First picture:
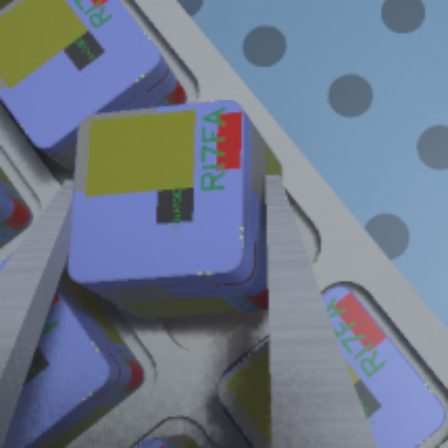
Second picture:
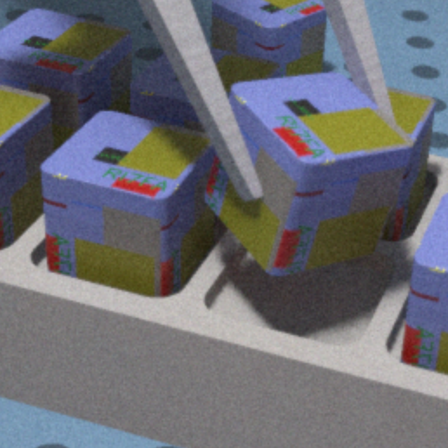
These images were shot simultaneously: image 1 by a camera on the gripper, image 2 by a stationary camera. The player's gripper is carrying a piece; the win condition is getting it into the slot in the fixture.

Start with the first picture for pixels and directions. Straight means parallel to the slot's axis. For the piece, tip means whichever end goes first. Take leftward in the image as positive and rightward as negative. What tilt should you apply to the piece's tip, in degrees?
8°
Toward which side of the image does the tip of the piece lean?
Right
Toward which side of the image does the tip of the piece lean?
Right
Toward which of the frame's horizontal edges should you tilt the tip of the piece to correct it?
Toward the top edge
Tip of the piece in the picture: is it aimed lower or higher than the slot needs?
lower
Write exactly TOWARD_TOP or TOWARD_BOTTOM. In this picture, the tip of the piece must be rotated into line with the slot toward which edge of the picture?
TOWARD_TOP
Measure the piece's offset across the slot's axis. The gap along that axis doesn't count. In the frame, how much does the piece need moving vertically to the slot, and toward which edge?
2.6 mm, toward the top edge
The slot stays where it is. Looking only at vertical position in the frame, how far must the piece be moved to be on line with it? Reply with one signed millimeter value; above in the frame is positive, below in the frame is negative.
+2.6 mm
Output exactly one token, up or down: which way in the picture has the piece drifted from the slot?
down
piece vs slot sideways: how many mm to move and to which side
2.4 mm, left
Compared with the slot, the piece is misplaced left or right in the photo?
Right
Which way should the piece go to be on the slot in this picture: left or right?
left
